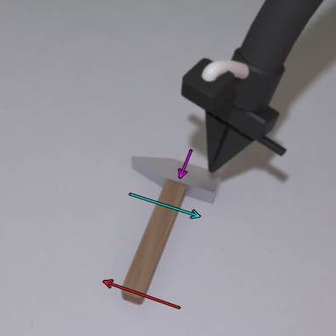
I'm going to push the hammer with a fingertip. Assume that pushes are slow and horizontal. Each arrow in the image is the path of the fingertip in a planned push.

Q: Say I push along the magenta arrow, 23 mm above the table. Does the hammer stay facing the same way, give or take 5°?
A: Yes
